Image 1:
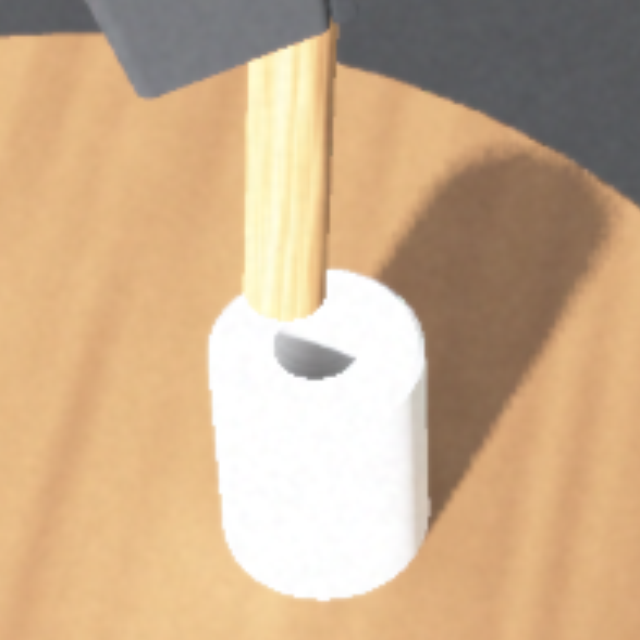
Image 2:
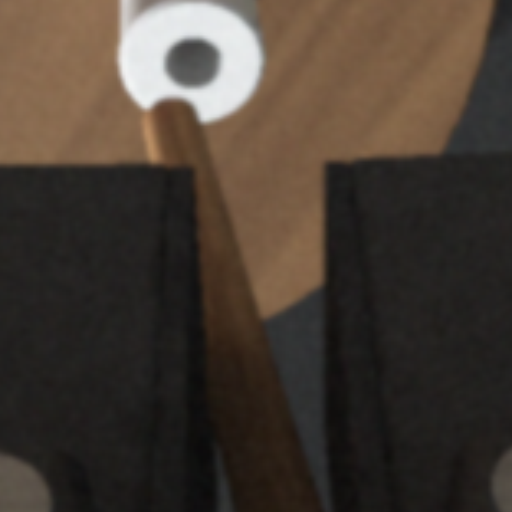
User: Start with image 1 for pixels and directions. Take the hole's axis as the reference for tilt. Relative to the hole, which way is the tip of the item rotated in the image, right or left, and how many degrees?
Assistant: Left, 4 degrees
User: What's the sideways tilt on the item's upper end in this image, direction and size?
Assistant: Right, 4°
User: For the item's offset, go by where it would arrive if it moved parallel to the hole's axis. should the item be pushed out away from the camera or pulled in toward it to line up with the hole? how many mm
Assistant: pushed out away from the camera, 1.6 mm
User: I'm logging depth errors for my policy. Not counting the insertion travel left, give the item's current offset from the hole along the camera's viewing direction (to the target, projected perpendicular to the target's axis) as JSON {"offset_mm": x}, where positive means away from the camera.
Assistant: {"offset_mm": -1.6}
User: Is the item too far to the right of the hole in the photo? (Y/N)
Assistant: N
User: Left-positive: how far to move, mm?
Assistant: -1.4 mm
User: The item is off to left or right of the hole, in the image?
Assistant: Left
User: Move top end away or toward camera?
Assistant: toward
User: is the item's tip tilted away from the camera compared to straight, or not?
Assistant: no
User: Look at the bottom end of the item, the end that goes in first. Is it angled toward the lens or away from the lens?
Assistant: toward
